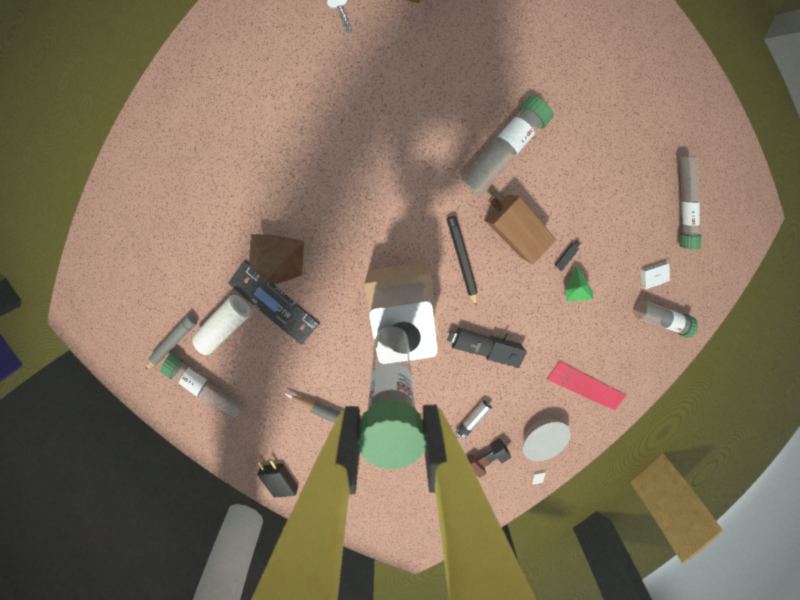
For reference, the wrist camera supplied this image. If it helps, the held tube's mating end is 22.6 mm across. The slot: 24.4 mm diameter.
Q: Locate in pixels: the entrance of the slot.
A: x=403, y=338
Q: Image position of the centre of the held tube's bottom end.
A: x=391, y=341
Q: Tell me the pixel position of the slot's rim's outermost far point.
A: x=404, y=353
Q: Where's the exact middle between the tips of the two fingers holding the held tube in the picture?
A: x=391, y=420
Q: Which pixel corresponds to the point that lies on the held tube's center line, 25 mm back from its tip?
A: x=391, y=358
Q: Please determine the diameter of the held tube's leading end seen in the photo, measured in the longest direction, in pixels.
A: 30
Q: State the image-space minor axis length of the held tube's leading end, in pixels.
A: 27
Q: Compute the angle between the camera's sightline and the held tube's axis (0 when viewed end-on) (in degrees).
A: 25
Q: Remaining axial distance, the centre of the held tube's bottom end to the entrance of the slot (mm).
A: 5.1 mm
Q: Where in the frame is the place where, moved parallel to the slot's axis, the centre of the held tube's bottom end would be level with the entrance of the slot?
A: x=391, y=338
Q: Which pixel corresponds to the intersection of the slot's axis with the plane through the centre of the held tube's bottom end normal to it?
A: x=403, y=341
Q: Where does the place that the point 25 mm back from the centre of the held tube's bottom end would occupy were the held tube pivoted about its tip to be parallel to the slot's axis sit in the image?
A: x=391, y=358
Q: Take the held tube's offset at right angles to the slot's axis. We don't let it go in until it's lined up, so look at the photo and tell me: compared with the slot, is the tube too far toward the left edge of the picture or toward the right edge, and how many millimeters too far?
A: Toward the left edge, 8.3 mm
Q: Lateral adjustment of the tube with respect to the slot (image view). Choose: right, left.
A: Right
